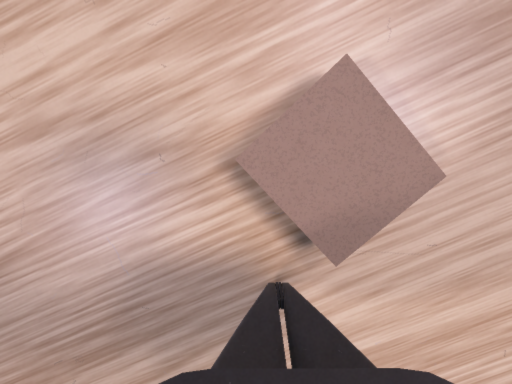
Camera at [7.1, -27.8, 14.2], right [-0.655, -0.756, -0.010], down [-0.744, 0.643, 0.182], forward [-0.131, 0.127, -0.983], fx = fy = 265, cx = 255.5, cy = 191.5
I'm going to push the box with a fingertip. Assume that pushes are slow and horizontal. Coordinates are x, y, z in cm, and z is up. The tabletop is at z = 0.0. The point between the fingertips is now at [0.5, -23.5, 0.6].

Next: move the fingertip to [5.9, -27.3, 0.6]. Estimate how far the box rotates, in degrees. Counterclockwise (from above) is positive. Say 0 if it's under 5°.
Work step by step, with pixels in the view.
The push goes from [278, 286] to [267, 167].
In the view, it goes mostly up.
The center of mass is at [331, 165]. Projected to the push's height, it's at [327, 163].
The push's line passes left of the center of mass.
Pushing up, left of the center of mass, turns it clockwise.
Answer: -23

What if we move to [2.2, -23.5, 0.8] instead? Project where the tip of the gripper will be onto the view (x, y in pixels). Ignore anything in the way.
[258, 266]
